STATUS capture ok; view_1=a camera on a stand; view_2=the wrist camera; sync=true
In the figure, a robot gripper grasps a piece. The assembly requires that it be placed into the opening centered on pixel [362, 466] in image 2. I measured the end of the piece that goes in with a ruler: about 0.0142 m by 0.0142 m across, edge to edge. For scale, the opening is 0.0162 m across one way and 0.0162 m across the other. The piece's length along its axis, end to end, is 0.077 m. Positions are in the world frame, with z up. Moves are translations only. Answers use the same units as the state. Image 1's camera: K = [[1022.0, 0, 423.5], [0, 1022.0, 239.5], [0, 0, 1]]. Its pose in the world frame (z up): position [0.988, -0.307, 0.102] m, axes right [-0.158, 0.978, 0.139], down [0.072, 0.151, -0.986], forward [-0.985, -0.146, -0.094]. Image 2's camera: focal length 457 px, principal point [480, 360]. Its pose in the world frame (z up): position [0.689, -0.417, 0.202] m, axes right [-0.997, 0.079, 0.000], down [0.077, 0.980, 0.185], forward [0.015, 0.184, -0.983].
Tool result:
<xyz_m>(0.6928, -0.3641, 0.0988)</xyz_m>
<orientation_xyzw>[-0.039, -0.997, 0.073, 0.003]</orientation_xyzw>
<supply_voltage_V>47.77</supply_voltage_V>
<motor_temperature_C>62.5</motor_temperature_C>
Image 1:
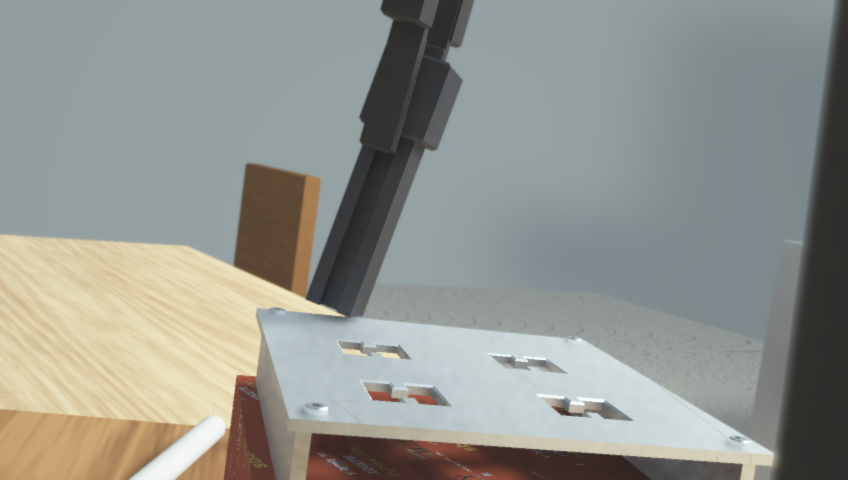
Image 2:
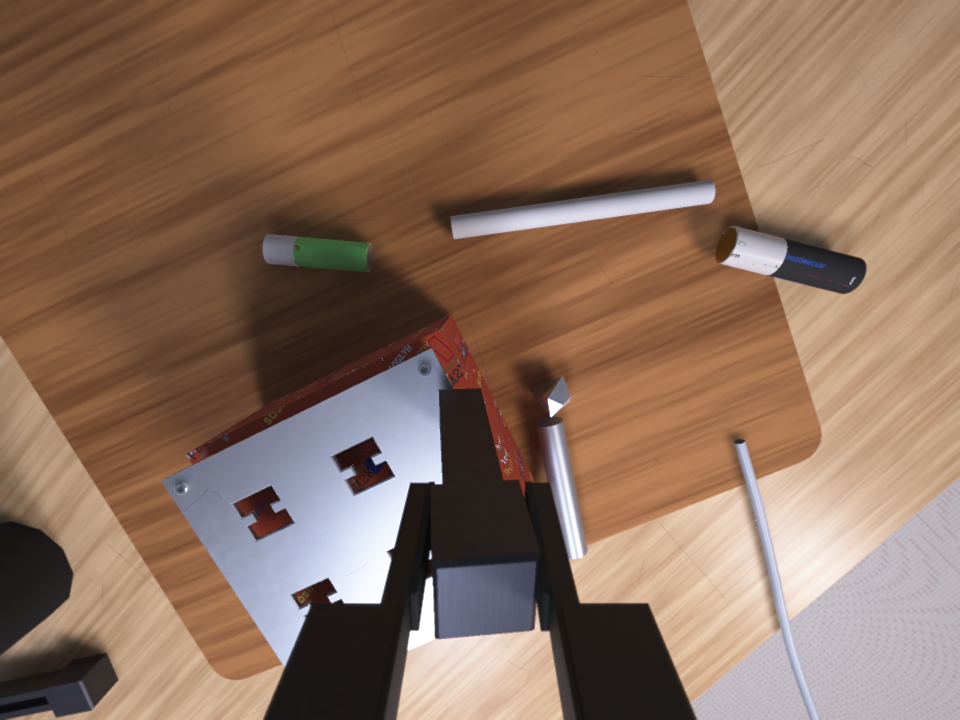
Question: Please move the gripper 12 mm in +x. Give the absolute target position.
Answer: (0.7048, -0.3641, 0.0988)
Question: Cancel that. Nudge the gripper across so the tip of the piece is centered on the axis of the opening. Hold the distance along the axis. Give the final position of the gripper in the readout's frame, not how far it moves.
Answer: (0.7293, -0.3445, 0.0988)
